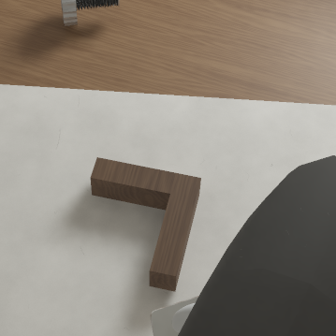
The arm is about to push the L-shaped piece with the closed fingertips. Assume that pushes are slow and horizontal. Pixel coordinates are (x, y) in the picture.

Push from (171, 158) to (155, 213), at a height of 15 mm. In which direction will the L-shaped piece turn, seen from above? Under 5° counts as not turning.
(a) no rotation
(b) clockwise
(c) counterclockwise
a
